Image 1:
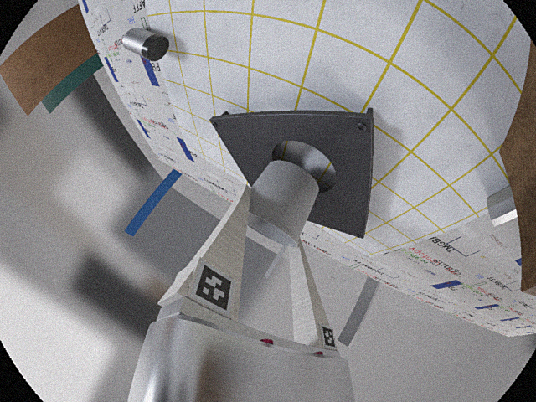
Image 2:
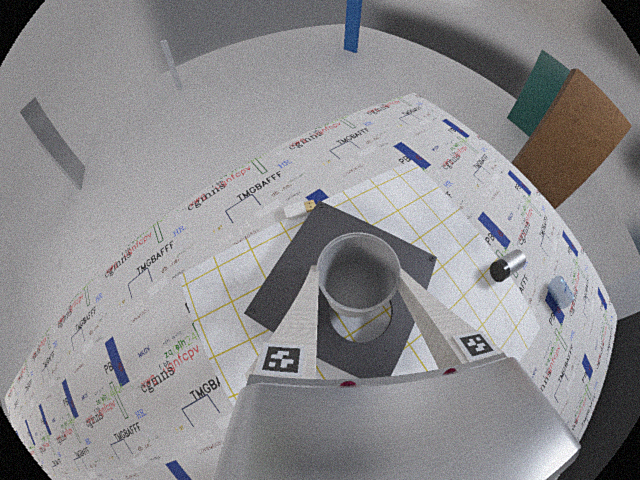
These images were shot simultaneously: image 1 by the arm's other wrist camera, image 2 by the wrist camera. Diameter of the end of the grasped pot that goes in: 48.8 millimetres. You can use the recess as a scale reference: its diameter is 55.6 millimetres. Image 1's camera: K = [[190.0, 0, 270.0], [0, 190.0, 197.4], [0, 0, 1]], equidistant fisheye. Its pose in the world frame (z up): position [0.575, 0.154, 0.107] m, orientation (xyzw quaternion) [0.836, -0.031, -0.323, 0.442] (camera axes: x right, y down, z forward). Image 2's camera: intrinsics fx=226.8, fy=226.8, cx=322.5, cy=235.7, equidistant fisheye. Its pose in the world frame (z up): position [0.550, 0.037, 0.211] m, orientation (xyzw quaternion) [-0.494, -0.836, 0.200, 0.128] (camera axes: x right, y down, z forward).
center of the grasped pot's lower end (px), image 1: (292, 180)
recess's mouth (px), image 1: (302, 169)
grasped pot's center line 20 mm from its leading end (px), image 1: (281, 199)
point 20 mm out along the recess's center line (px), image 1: (290, 188)
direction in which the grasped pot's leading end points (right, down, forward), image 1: [0.48, -0.81, 0.35]
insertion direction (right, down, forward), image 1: [0.51, -0.76, 0.40]
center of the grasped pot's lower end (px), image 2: (354, 289)
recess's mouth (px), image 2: (361, 310)
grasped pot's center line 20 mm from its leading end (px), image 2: (355, 282)
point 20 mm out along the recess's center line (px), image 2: (366, 306)
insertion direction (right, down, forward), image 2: [-0.02, 0.46, 0.89]
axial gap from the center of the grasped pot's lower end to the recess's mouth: 2 mm
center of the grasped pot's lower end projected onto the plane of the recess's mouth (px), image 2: (353, 290)
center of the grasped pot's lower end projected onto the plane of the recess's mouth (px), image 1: (293, 178)
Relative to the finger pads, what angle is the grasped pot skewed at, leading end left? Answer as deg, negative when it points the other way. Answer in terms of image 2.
-4.0
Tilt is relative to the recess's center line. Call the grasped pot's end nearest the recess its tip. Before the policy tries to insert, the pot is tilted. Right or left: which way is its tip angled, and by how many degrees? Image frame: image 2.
Right, 4.0 degrees
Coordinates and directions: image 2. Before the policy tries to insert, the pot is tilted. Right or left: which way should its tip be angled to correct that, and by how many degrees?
Left, 4.0 degrees
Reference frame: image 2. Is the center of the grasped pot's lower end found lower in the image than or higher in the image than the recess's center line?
higher
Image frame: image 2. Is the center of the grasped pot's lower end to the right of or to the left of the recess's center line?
left
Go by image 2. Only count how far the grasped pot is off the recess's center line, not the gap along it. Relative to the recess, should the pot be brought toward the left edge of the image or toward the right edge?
It should be brought toward the right edge.
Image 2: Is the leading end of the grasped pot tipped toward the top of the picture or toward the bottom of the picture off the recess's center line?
down
